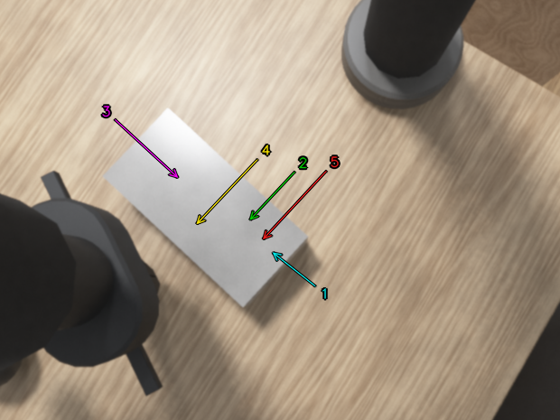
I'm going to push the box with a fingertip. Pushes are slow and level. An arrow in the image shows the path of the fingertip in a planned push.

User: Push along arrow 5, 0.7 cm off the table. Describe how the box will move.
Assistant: It slides, and turns clockwise by about 20° (seen from above).
